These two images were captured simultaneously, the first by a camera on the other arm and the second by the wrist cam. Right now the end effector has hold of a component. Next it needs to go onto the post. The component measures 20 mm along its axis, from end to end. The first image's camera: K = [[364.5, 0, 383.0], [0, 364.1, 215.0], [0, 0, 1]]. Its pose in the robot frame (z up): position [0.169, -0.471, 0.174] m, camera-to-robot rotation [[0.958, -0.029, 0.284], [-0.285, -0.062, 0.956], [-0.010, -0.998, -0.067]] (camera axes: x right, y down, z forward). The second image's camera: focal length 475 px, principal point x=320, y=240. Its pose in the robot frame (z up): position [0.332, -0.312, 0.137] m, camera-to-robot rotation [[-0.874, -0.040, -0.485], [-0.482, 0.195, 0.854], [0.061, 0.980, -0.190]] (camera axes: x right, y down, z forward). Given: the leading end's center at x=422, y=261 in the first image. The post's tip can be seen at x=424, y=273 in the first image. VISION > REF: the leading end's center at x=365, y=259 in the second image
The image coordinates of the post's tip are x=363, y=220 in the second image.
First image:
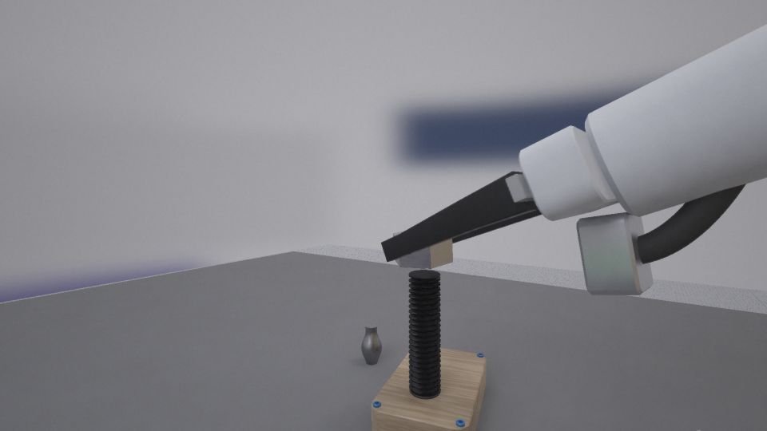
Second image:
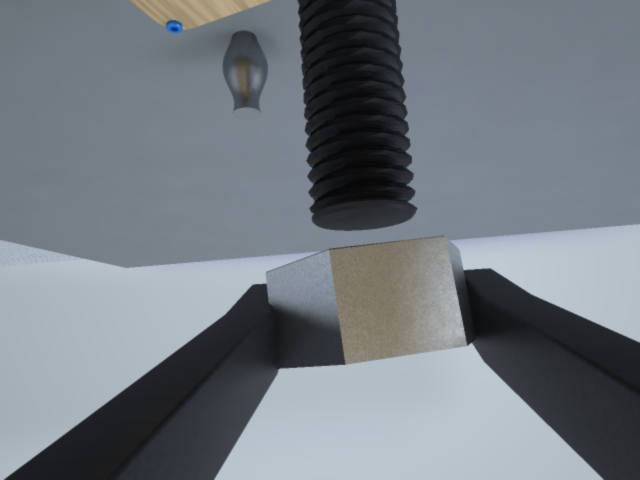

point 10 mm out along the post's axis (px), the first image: x=424, y=259
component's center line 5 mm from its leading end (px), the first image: x=422, y=254
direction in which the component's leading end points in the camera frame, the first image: [0.06, 0.99, 0.13]
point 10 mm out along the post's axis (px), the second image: x=367, y=264
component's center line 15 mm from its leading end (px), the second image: x=376, y=327
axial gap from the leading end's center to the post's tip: 8.6 mm
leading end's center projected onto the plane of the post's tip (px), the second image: x=362, y=221
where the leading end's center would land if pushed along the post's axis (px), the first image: x=422, y=272
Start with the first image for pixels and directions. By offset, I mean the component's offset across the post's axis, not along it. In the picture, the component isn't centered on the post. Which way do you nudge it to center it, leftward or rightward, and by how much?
Rightward, 1.2 mm
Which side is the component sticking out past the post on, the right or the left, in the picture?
left
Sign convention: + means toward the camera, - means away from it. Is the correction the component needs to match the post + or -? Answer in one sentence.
The correction is +.
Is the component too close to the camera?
No.
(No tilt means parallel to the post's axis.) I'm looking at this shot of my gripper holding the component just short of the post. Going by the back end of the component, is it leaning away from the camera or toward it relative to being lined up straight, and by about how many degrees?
Toward the camera, 4°
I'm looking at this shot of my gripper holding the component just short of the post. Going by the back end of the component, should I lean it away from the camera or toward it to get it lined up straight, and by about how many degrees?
Away from the camera, 4°
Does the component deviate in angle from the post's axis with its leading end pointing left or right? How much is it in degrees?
2° right
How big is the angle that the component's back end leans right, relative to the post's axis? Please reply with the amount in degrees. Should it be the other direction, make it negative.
-2
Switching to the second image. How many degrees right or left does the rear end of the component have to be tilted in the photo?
5° left.
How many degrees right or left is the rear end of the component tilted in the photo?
5° right.
